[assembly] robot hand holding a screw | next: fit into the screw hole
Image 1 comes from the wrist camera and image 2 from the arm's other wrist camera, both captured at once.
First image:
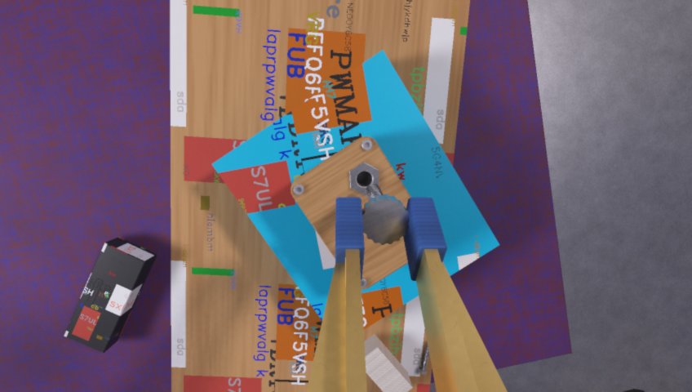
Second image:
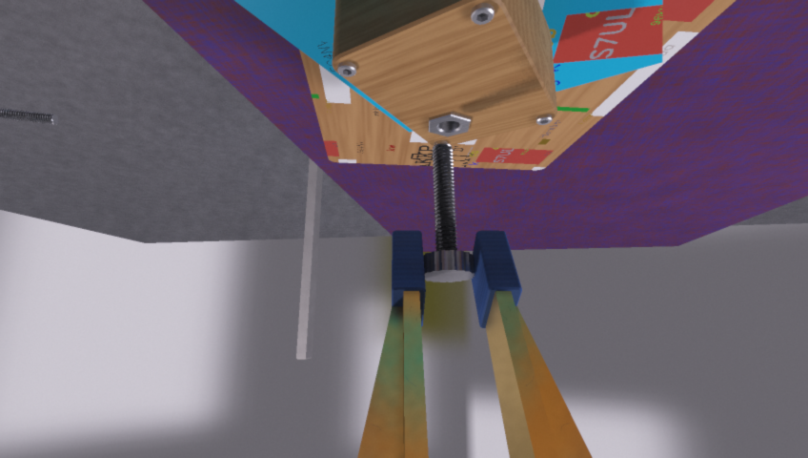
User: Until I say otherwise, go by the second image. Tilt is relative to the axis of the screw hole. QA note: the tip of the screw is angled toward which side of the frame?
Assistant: Left
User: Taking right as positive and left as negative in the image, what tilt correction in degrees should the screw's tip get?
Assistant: 2°
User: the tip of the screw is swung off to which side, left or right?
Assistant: left
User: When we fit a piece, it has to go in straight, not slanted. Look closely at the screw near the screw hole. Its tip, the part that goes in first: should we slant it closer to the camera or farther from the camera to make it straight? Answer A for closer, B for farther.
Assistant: A
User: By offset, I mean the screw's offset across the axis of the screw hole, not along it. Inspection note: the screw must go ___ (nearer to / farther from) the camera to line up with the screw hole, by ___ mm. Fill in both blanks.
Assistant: Farther from, 5 mm
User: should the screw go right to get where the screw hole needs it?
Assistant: yes
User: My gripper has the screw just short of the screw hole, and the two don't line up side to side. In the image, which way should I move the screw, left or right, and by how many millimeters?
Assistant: Right, 3 mm
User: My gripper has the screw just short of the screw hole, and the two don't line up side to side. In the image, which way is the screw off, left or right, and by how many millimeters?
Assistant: Left, 3 mm
